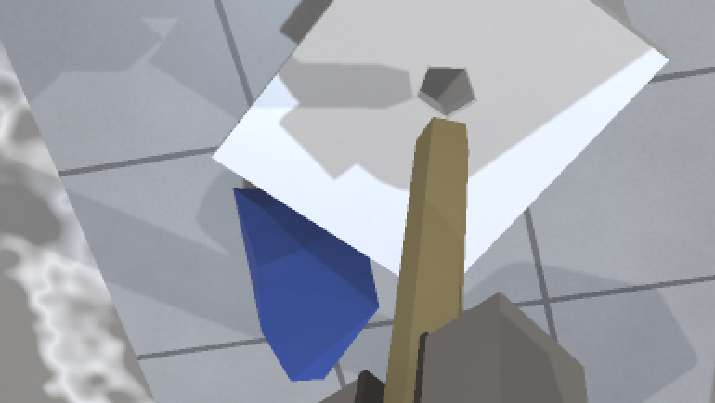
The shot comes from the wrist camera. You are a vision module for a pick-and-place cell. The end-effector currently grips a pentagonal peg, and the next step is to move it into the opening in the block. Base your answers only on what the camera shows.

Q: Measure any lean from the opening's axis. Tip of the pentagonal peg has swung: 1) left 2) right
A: 1
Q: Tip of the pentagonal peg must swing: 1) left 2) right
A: 2
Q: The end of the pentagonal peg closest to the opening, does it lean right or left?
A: It leans left.
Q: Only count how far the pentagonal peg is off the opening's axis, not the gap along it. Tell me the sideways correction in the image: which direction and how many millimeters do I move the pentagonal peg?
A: Left, 1 mm
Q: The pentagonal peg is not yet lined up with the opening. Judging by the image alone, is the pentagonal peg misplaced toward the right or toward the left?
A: Toward the right
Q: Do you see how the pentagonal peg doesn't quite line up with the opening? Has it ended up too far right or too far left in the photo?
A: It's ended up too far right.
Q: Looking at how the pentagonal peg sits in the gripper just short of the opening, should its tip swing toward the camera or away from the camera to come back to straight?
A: Its tip should swing 5° away from the camera.
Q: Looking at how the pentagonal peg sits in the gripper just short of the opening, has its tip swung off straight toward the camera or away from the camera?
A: Its tip has swung 5° toward the camera.
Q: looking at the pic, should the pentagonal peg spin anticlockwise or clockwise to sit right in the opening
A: anticlockwise
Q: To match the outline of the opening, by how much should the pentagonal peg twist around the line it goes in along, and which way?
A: Anticlockwise, 12°.
